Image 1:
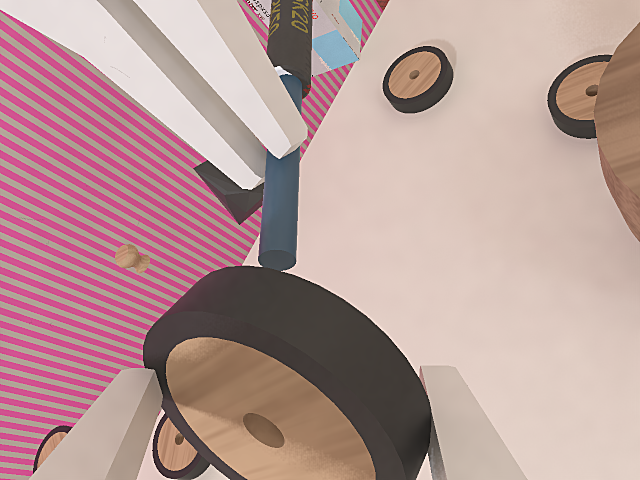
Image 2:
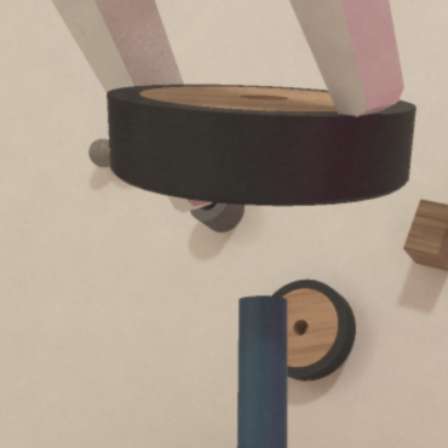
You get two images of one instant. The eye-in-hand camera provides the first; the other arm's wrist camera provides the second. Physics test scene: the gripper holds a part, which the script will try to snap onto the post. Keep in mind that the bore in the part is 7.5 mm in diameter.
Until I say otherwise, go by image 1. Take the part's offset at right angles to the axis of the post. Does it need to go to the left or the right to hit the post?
left
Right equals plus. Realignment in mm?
-4.9 mm
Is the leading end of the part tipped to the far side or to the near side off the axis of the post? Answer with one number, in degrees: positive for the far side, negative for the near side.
14
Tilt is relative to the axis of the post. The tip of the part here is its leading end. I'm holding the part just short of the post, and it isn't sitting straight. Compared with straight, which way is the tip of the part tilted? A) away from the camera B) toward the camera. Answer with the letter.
A
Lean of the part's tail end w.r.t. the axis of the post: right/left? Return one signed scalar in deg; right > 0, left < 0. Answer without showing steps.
-29
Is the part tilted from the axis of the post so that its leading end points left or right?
Right
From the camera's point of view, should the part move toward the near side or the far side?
Toward the near side.
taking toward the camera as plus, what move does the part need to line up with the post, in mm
+2.1 mm
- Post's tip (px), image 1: (277,260)
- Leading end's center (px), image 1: (300,376)
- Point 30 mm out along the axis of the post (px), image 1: (267,423)
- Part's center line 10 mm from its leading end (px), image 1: (268,423)
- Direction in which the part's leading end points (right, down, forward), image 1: [0.47, -0.55, 0.70]
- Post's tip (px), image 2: (263,299)
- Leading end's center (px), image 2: (261,172)
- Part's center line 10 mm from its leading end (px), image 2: (263,107)
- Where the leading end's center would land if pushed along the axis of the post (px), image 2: (261,306)
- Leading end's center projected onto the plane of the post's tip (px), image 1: (303,268)
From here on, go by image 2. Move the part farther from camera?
No
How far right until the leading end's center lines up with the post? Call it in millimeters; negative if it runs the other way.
0.3
